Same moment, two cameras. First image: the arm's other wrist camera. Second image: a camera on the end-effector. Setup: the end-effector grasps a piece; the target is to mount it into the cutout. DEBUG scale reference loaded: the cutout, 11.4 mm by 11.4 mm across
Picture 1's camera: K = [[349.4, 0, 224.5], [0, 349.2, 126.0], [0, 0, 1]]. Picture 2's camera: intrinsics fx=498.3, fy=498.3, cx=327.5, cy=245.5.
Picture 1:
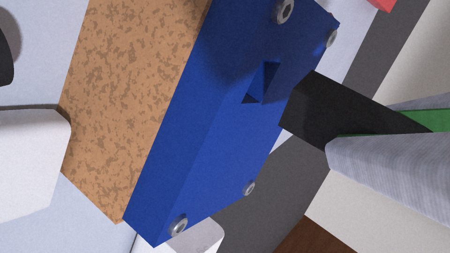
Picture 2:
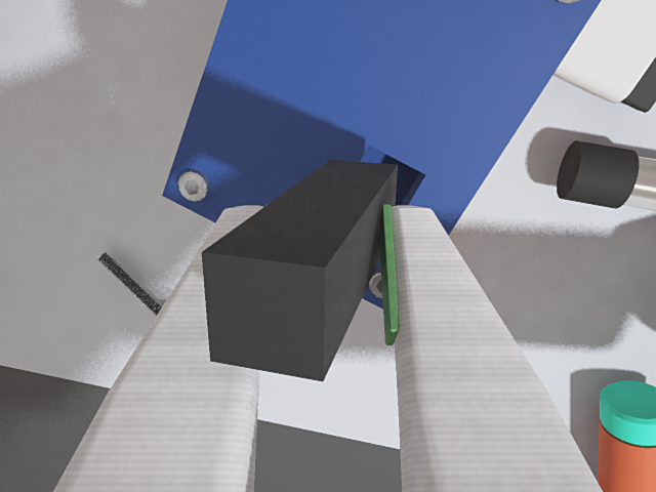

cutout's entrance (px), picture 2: [382, 187]
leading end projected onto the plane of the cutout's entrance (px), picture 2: [367, 182]
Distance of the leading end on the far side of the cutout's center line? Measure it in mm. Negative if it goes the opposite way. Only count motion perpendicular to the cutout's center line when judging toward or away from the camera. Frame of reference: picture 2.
0
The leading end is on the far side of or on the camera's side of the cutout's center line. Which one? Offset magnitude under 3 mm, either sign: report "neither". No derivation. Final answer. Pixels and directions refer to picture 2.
neither
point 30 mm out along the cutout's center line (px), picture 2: [363, 254]
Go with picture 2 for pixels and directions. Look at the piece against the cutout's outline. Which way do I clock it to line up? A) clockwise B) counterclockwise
A
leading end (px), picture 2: [362, 195]
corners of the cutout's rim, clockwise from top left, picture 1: [262, 58], [280, 62], [260, 102], [240, 103]
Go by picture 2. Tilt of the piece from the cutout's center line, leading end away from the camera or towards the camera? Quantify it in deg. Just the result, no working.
1° away
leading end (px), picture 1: [294, 97]
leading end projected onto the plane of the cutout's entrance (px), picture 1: [266, 81]
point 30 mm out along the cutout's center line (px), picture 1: [377, 149]
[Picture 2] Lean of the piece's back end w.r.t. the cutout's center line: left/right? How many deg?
6° left
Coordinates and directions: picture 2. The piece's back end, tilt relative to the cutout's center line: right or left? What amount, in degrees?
6° left
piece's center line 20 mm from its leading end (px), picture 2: [330, 234]
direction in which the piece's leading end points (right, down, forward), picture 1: [-0.81, -0.50, 0.30]
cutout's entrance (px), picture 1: [261, 82]
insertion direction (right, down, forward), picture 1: [-0.77, -0.51, 0.39]
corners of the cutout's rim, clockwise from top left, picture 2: [368, 144], [426, 174], [394, 227], [340, 199]
